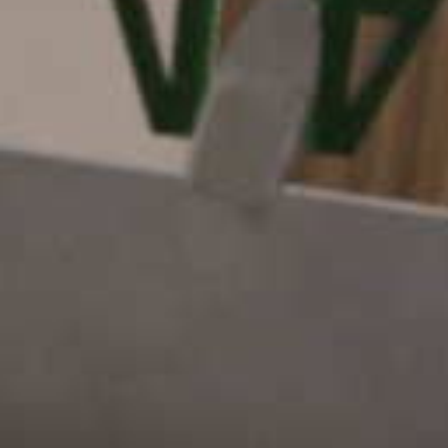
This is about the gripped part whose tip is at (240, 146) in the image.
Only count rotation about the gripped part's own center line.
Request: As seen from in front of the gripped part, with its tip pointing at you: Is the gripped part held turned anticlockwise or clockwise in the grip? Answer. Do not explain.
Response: clockwise
